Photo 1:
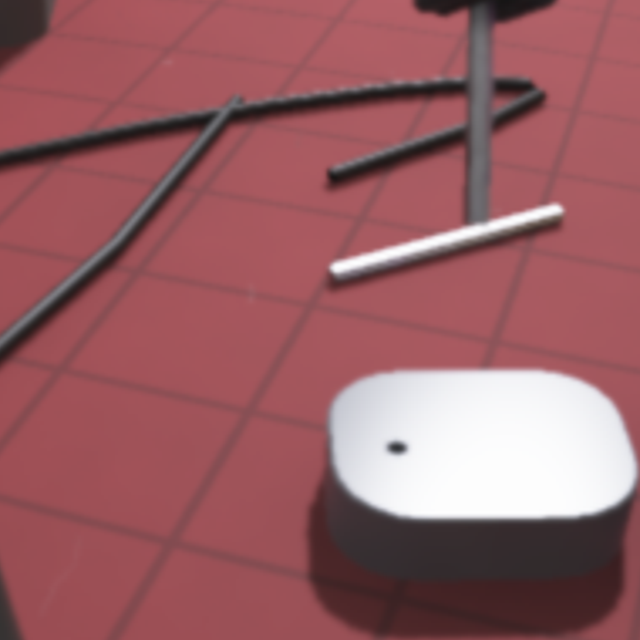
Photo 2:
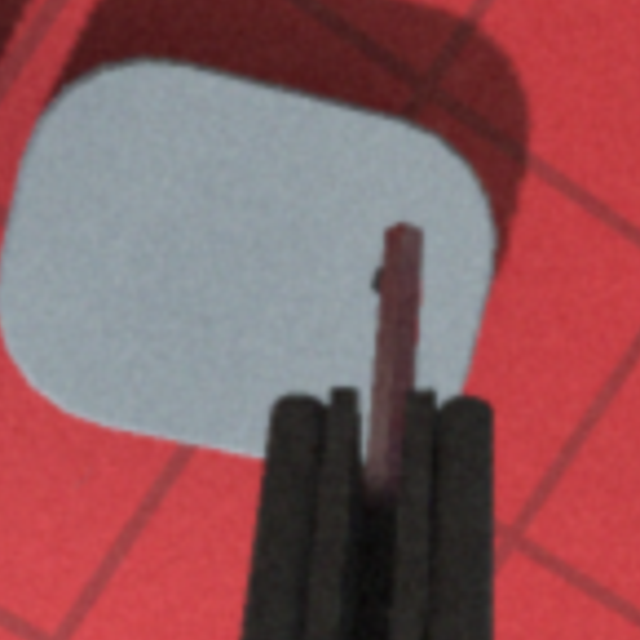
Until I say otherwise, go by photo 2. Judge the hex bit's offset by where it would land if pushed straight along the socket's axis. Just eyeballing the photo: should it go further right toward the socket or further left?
It should go further right.
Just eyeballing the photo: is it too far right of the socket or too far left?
It's too far left.
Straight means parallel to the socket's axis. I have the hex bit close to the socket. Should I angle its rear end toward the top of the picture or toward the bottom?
Top
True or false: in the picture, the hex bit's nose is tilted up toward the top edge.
True
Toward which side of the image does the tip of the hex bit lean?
Right
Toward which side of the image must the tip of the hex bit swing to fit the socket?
Left
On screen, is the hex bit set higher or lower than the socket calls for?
higher
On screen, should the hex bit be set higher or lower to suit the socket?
lower
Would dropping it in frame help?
Yes
